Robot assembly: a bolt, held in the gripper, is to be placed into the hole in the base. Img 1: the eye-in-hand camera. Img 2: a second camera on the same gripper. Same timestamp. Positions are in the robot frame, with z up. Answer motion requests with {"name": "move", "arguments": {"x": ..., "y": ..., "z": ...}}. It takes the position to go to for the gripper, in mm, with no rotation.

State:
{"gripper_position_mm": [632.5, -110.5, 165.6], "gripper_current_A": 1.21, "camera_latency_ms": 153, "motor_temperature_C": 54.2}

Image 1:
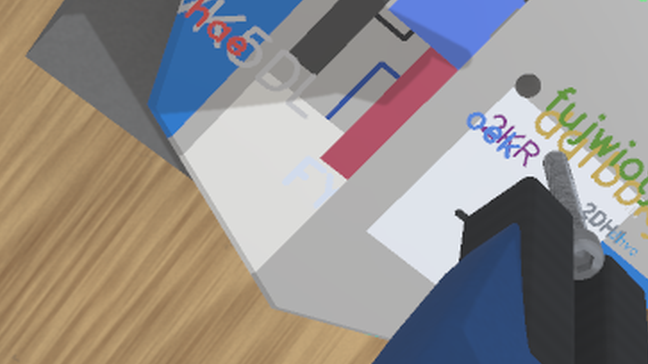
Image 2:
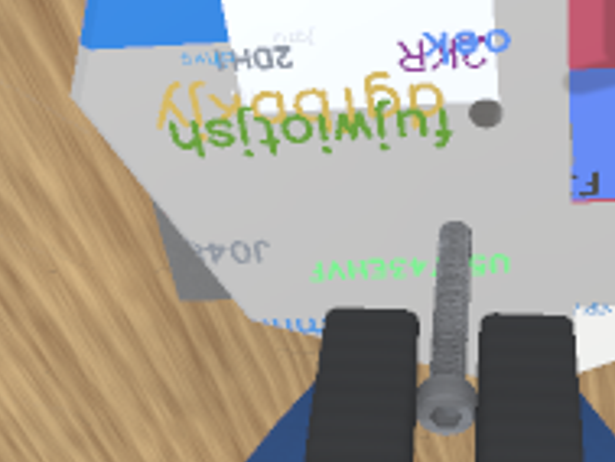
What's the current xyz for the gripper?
[632.5, -110.5, 165.6]
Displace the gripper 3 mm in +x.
{"name": "move", "arguments": {"x": 635.5, "y": -110.5, "z": 165.6}}
